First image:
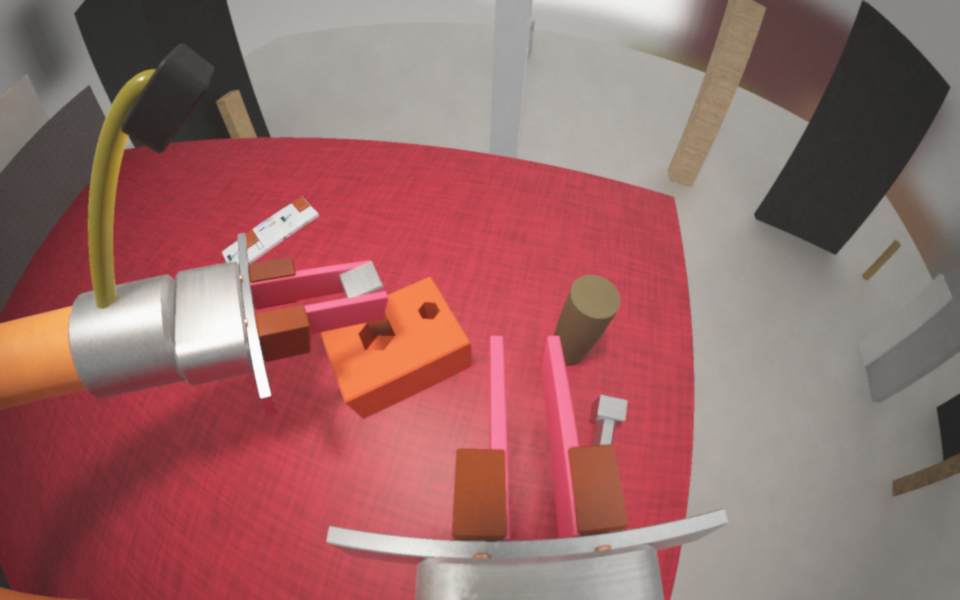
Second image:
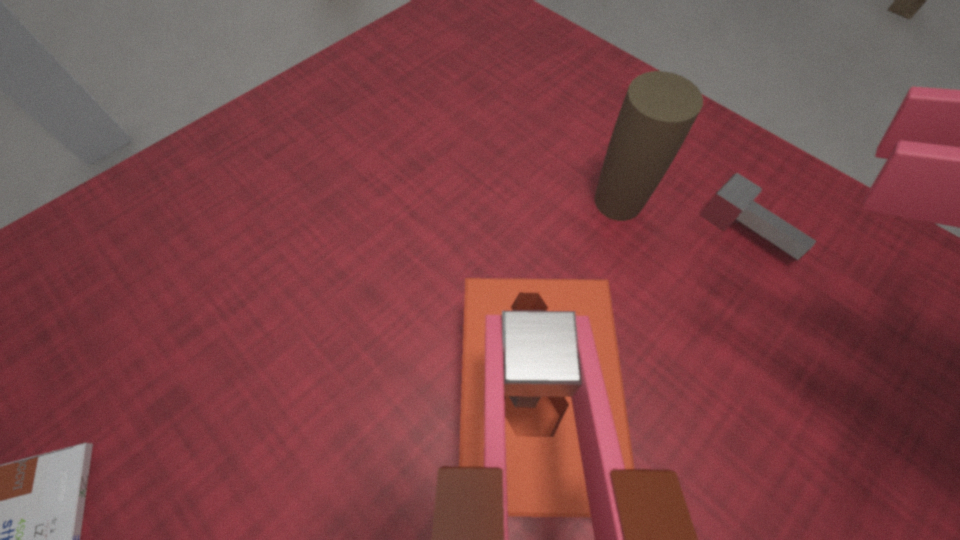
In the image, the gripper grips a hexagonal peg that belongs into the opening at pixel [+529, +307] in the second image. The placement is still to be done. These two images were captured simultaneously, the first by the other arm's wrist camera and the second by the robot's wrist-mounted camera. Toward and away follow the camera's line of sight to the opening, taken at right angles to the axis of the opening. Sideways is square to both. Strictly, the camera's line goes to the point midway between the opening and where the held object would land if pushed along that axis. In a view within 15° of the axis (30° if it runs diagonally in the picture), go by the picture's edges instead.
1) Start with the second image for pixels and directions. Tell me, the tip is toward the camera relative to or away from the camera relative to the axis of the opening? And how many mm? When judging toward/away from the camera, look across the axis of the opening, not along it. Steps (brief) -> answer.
The second image: tip at (524, 390), opening at (529, 307)
The first image: tip at (380, 326), opening at (428, 310)
Let g be the gap along the axis, d the offset away from the second image's camera, and s the offset to the right in the second image
s ≈ 7.8 mm
In the second image it looks -34.9 mm out along the axis: 0.41 g + 0.91 d - 0.04 s = -34.9
In the first image it looks -4.7 mm out along the axis: 0.53 g - 0.02 d - 0.85 s = -4.7
Solving: g = 2.2 mm, d = -39.0 mm
Answer: 39.0 mm toward
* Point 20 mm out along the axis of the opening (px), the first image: (426, 296)
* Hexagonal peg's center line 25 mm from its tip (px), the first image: (372, 309)
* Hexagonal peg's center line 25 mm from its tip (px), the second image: (530, 374)
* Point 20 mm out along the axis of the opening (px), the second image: (533, 288)
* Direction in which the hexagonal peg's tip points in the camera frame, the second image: [0.00, 0.47, 0.88]
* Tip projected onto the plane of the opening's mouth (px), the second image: (524, 391)
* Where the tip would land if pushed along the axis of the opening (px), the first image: (381, 327)
